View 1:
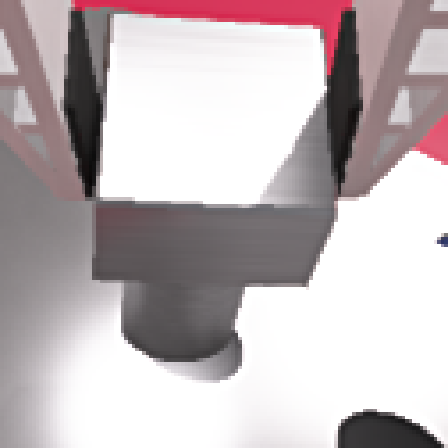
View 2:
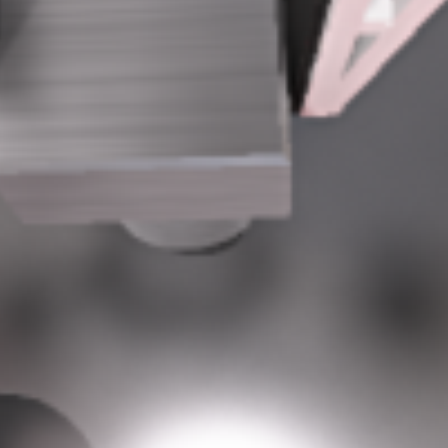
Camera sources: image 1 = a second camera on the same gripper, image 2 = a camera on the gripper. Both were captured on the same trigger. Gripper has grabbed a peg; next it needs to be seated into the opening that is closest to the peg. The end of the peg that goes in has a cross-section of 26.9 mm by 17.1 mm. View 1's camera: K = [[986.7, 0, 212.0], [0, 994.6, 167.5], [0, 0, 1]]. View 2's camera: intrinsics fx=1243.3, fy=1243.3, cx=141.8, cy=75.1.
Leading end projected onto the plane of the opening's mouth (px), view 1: (176, 329)
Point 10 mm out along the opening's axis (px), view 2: (172, 184)
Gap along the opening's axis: 0.7 mm
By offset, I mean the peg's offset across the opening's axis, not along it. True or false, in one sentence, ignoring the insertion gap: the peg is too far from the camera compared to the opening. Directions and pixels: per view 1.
True, it is too far from the camera.
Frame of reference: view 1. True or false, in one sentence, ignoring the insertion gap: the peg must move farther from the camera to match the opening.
False, it must not move farther from the camera.
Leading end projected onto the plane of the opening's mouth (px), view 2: (186, 206)
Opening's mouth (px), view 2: (174, 198)
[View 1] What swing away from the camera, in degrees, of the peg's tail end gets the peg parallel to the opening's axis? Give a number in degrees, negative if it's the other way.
0
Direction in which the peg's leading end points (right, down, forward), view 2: [0.10, 0.35, 0.93]
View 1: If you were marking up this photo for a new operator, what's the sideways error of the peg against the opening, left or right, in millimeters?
Left, 2.3 mm
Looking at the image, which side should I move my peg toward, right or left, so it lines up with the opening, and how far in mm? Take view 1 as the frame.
Right, 2.3 mm
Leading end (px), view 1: (176, 328)
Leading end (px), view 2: (186, 206)
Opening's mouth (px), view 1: (185, 336)
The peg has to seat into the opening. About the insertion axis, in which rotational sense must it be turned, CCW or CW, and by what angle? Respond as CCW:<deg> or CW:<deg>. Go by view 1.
CW:30
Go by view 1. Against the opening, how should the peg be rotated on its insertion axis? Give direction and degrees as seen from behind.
Clockwise 30°
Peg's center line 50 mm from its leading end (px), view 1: (195, 226)
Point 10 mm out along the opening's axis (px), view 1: (187, 319)
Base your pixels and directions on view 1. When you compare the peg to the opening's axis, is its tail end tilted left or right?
Right
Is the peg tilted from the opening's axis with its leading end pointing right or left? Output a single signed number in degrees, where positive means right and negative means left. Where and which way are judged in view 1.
-2
